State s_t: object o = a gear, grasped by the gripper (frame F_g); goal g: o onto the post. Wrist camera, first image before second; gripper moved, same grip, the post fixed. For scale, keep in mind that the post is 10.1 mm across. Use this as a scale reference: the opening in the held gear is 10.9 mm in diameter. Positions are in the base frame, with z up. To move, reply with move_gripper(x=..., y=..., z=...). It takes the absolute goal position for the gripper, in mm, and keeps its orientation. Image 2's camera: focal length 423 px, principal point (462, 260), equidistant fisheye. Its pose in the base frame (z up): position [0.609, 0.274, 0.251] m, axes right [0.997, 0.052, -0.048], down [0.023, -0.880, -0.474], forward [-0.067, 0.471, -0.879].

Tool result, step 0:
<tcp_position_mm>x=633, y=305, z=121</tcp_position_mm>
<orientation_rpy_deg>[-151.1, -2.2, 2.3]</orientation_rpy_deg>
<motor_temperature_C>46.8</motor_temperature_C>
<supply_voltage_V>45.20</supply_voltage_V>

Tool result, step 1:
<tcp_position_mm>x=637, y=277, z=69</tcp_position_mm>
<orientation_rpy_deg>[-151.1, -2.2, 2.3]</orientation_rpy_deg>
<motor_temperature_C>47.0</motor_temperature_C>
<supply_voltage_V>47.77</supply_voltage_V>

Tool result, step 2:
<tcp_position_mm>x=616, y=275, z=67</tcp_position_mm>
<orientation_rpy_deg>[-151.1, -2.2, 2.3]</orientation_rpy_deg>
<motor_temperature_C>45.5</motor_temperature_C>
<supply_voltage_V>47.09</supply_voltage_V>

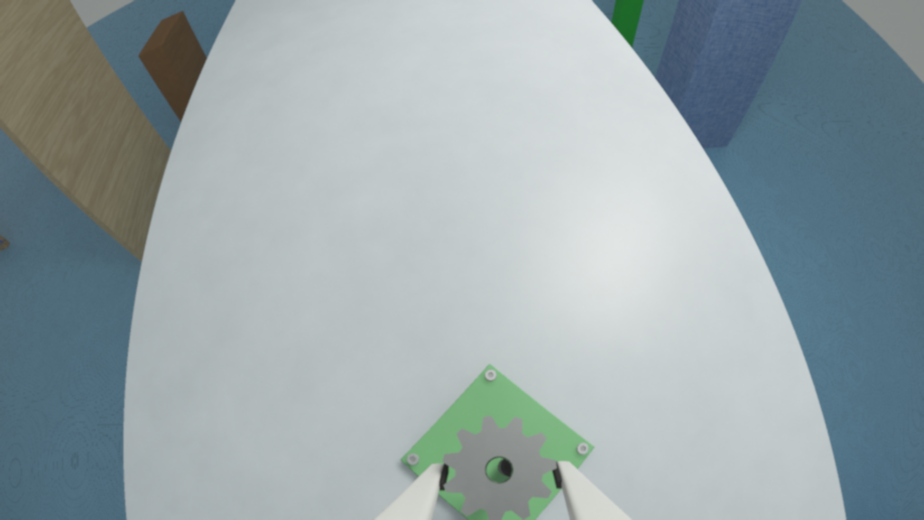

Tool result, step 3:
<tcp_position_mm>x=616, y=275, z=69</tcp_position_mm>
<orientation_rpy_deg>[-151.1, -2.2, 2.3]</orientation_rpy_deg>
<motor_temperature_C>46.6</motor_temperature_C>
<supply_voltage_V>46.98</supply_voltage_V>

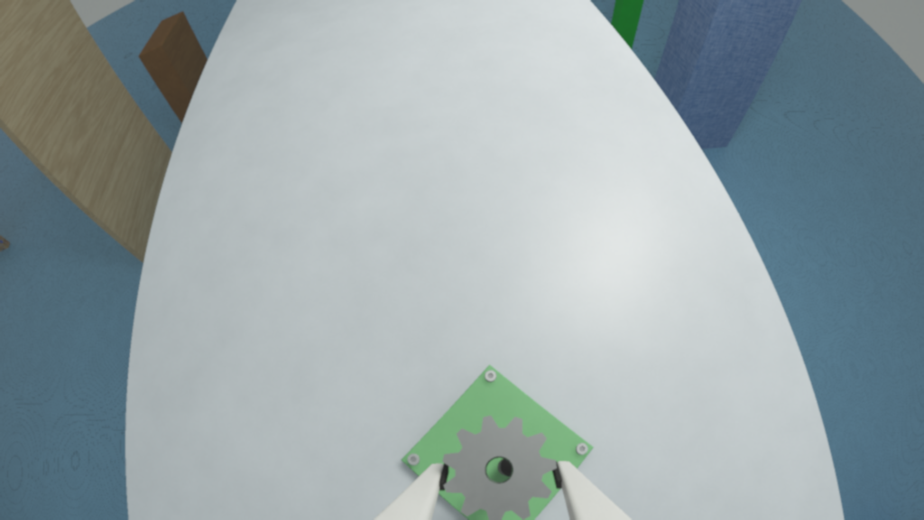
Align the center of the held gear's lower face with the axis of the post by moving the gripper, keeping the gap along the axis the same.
move_gripper(x=622, y=277, z=69)
